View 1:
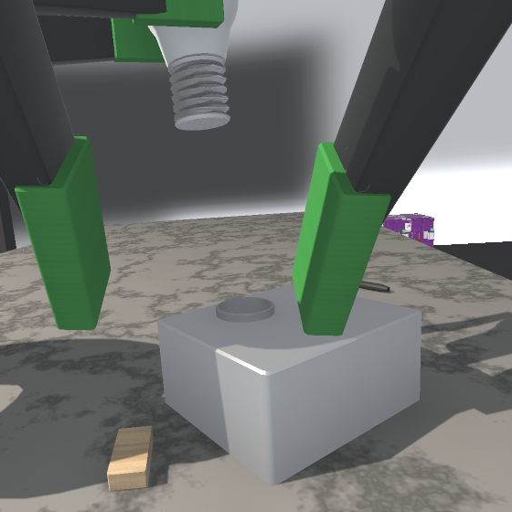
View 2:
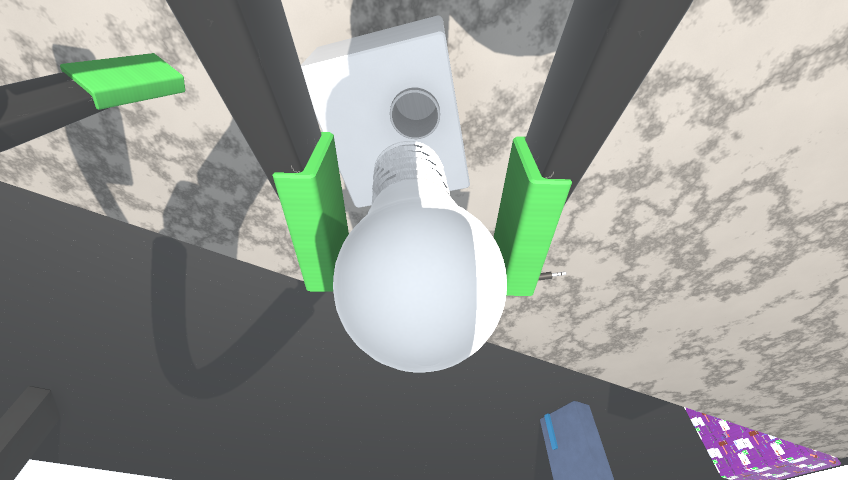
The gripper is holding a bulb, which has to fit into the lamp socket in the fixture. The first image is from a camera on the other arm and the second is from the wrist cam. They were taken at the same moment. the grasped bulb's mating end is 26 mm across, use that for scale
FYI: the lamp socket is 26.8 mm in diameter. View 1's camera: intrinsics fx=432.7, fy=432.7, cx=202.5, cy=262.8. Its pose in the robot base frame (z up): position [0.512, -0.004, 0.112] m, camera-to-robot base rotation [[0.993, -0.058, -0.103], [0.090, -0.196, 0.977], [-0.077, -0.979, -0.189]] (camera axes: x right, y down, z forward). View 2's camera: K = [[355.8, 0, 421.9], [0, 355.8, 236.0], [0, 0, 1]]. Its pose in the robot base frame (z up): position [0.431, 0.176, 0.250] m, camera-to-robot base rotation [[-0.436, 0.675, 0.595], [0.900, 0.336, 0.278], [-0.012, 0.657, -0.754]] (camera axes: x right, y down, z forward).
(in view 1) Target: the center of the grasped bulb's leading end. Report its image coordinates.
(202, 124)
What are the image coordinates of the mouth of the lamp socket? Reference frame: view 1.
(244, 305)
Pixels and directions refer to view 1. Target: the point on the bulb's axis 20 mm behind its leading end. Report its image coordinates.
(197, 78)
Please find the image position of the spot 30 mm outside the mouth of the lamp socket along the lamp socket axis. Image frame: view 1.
(241, 246)
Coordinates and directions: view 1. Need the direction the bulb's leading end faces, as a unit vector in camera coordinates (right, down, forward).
[0.11, 0.99, 0.09]
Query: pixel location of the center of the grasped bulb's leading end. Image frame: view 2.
(408, 171)
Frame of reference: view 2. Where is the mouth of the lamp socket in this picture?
(414, 116)
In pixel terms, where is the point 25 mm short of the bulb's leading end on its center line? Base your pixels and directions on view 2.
(412, 213)
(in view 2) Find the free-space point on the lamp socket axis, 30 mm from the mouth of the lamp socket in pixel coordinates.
(413, 139)
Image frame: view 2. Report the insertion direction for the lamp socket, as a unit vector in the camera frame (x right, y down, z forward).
[0.01, -0.66, 0.75]
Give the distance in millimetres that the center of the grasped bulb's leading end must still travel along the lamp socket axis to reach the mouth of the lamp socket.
88 mm
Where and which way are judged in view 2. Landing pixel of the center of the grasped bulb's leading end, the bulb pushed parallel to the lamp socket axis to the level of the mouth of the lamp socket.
(414, 88)
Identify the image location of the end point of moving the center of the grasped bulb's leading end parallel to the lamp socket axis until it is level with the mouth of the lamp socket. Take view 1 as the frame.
(216, 310)
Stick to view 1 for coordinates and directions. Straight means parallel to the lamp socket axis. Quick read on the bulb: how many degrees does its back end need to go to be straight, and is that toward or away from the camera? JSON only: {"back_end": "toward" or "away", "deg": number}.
{"back_end": "toward", "deg": 5}
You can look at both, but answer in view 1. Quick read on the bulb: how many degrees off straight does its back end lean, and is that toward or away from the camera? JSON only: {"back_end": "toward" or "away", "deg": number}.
{"back_end": "away", "deg": 5}
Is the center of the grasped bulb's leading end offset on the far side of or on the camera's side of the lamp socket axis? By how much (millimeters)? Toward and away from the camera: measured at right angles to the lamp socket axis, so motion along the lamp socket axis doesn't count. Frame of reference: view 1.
6 mm to the camera's side
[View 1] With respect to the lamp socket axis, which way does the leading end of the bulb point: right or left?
right
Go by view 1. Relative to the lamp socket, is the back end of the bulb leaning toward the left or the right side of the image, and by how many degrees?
Toward the left side, 2 degrees
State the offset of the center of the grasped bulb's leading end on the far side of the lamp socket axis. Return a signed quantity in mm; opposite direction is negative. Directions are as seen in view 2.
-15
